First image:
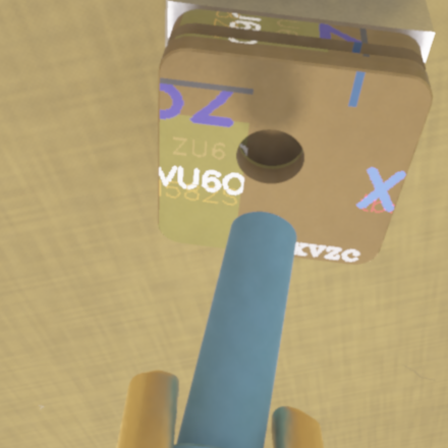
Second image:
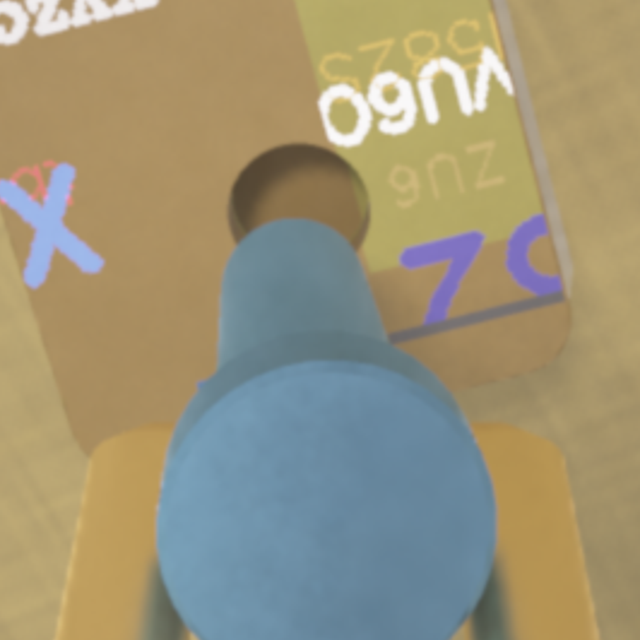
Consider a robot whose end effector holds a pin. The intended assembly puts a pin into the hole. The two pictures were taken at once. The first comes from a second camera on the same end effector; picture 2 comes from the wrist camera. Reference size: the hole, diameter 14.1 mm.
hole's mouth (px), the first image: (270, 157)
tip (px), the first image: (264, 230)
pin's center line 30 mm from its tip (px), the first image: (233, 380)
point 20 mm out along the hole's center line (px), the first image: (265, 224)
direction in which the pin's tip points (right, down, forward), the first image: [0.19, -0.73, 0.65]
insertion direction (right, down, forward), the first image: [0.10, -0.67, 0.73]
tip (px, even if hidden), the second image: (293, 287)
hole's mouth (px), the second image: (299, 212)
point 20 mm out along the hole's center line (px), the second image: (294, 287)
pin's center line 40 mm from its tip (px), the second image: (318, 460)
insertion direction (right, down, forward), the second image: [0.00, -0.18, 0.98]
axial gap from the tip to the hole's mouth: 21 mm
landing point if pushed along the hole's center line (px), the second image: (298, 208)
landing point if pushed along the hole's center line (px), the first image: (269, 159)
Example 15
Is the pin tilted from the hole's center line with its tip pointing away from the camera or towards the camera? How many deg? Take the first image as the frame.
towards, 6°
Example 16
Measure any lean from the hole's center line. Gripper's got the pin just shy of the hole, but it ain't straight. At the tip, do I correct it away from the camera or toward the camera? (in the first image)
Away
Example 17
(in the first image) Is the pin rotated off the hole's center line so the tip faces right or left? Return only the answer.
right
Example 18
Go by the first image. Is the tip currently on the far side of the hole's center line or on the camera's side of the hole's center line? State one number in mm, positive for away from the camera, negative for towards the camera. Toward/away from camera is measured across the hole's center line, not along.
0
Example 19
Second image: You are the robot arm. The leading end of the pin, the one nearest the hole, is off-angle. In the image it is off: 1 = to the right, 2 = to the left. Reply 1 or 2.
2
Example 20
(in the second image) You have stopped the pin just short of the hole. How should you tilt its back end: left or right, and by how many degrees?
Left, 3°
